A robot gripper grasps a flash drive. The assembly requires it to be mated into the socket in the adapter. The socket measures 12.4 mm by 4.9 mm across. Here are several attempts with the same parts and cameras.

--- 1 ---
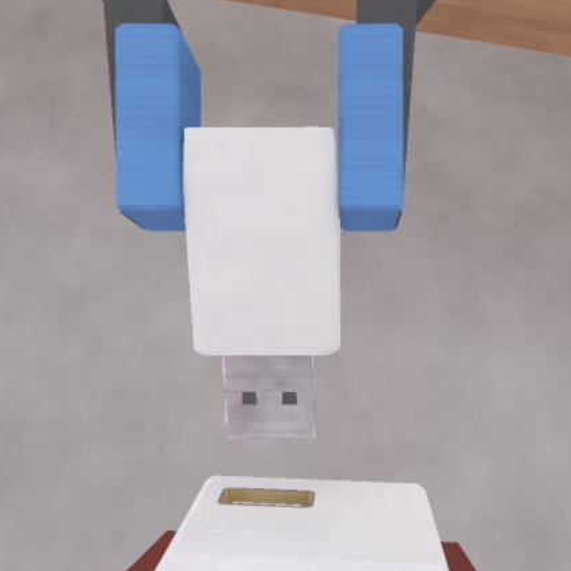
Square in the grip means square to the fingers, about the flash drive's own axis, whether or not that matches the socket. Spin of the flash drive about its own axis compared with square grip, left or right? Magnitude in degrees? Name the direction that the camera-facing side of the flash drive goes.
0 degrees

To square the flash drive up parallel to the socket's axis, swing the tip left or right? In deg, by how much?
3 degrees left

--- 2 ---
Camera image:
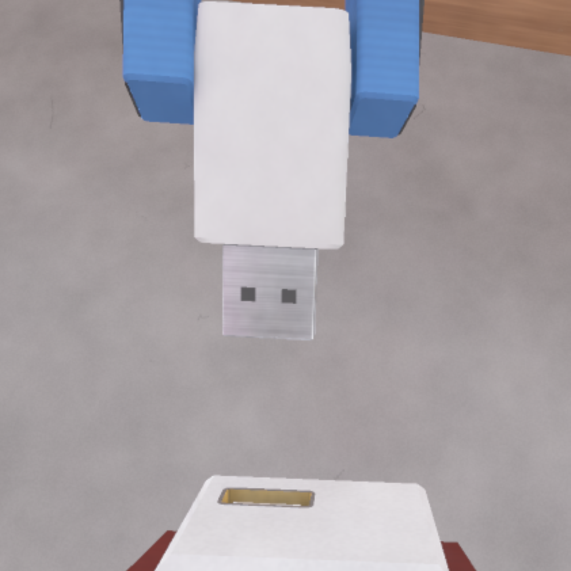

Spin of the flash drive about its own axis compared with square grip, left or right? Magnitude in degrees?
8 degrees left

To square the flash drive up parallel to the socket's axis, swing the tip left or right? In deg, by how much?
0 degrees

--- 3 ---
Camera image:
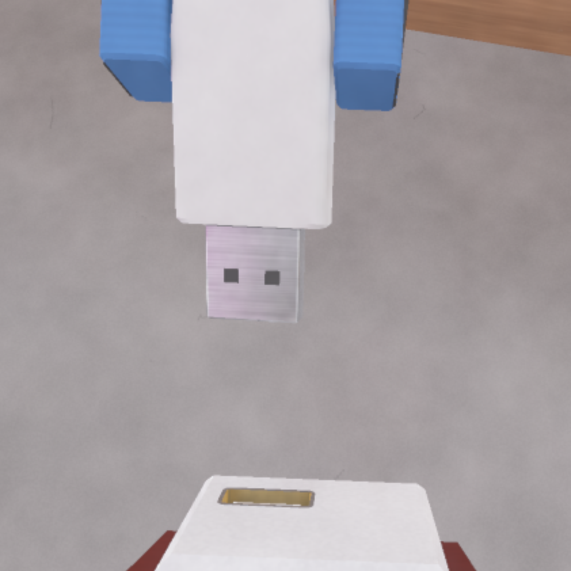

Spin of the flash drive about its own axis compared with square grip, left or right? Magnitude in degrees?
4 degrees left

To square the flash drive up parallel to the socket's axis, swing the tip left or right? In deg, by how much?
1 degree left

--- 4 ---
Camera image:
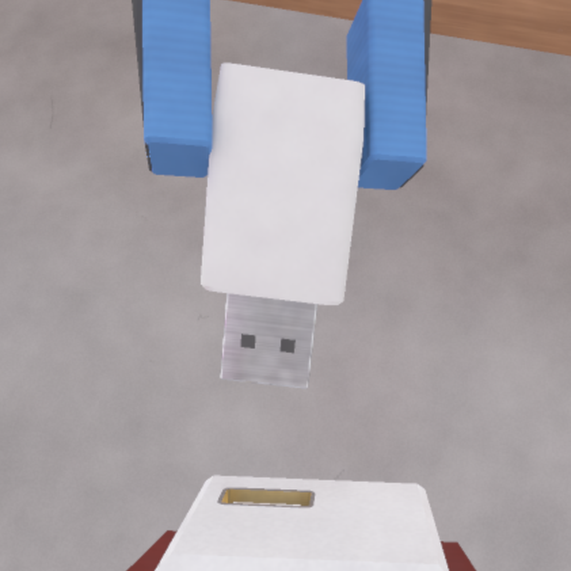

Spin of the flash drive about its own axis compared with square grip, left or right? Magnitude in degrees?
12 degrees left

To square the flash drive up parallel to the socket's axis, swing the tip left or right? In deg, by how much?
4 degrees right

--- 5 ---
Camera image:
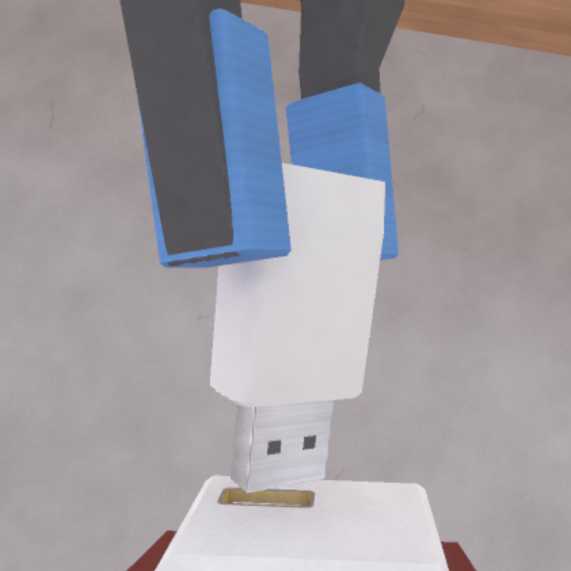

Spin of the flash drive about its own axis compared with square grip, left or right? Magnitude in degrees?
24 degrees left

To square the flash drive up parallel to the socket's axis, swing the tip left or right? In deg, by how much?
5 degrees right

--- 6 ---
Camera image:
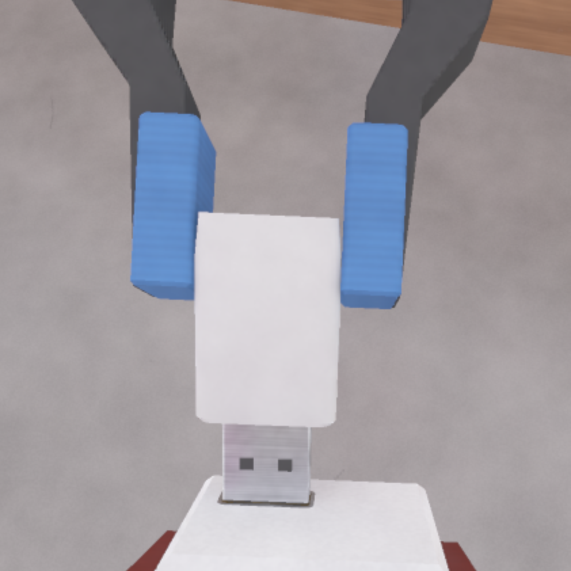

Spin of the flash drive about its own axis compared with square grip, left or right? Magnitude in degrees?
0 degrees

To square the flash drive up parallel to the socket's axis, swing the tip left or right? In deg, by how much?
0 degrees
